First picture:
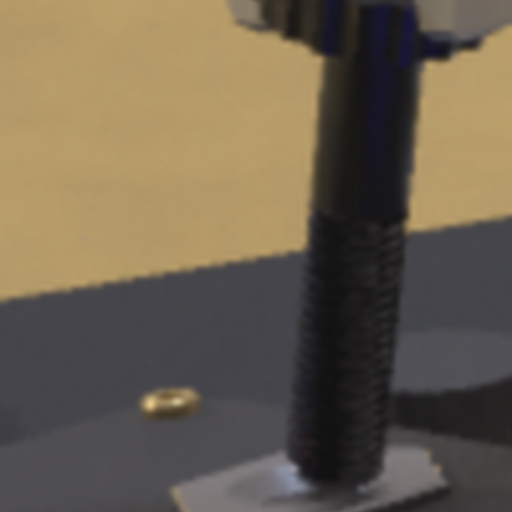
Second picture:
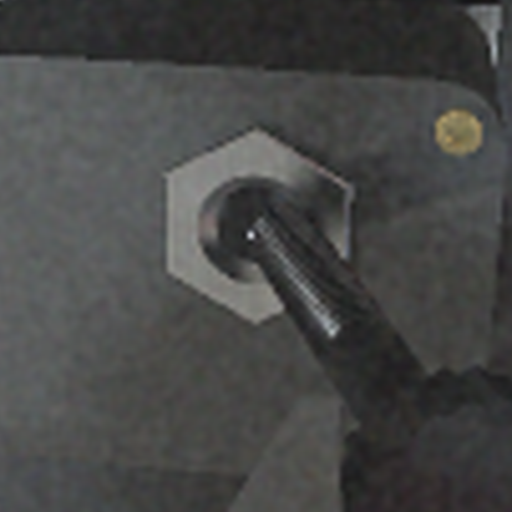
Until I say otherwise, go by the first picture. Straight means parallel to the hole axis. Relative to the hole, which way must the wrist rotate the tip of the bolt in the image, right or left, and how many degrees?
Right, 11 degrees

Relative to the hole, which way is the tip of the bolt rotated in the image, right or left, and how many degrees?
Left, 11 degrees

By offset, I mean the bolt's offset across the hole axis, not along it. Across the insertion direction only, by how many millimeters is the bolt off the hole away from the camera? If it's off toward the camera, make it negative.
-2 mm

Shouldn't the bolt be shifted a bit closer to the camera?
No

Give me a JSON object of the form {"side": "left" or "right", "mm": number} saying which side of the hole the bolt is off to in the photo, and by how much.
{"side": "right", "mm": 2}

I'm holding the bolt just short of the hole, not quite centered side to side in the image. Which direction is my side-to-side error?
Rightward.

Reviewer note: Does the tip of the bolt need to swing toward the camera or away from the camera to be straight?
The tip needs to swing 21° toward the camera.

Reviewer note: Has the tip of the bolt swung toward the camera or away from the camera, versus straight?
The tip has swung 21° away from the camera.
